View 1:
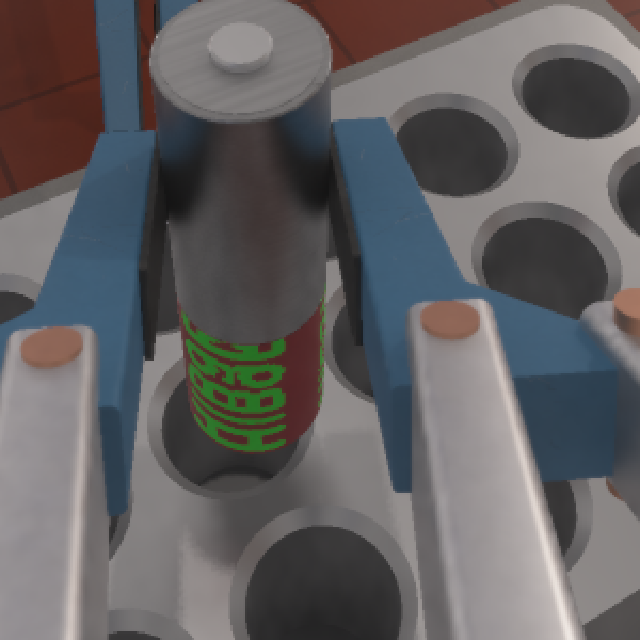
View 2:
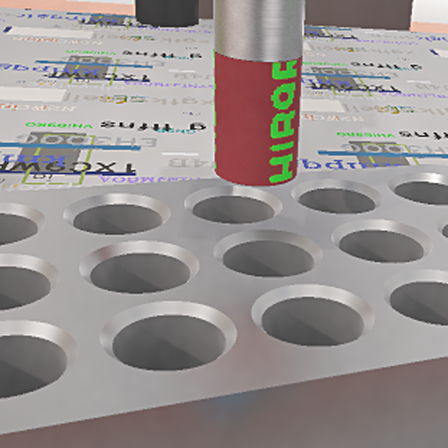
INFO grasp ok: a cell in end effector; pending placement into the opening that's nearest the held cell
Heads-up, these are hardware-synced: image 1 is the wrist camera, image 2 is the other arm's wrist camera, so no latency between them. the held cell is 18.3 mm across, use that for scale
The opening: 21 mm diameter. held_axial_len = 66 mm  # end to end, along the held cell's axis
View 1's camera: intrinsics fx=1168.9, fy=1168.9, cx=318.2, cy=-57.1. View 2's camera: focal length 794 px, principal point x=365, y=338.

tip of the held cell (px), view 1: x=256, y=389
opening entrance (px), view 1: x=231, y=415
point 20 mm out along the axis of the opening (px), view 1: x=225, y=341
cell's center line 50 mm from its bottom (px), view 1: x=245, y=149
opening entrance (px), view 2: x=268, y=252
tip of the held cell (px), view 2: x=256, y=172
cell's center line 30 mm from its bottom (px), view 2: x=258, y=32
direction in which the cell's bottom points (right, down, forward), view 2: [-0.09, 0.85, 0.52]
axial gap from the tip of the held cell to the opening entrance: 16.7 mm
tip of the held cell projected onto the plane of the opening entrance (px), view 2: x=254, y=240
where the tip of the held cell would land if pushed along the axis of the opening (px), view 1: x=258, y=449
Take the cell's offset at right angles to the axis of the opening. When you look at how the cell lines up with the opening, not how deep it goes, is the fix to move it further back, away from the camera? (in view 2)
No
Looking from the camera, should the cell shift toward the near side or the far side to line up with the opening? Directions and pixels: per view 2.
Near side
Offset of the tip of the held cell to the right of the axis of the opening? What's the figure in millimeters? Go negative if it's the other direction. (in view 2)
-3.3
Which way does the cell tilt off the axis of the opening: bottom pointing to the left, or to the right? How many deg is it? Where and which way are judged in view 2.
0 degrees
